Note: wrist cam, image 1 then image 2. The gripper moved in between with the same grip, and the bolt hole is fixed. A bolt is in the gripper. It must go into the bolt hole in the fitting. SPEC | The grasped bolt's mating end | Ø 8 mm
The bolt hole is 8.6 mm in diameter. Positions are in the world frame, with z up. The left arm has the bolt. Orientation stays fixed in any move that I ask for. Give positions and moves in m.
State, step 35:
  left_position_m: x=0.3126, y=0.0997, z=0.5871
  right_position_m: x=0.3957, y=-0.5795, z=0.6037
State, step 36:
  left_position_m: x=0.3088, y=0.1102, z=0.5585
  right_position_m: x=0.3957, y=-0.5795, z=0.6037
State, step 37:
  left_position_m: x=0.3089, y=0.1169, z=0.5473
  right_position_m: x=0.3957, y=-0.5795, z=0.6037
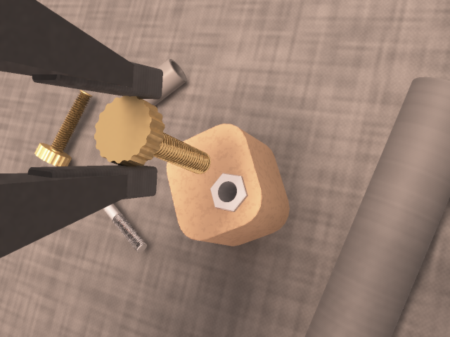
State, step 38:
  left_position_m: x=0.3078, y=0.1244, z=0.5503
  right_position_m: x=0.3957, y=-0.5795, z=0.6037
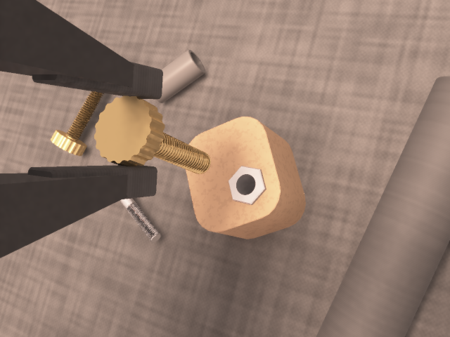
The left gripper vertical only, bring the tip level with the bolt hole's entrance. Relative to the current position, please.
x=0.0000, y=0.0000, z=-0.0365
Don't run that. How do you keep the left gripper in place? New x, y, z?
x=0.3078, y=0.1244, z=0.5503
